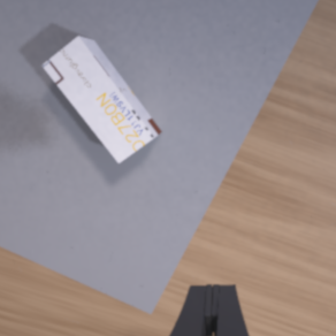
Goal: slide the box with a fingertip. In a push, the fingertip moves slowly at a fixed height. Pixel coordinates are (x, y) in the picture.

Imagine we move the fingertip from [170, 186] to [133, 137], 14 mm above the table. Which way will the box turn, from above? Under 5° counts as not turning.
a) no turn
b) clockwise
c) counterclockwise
a
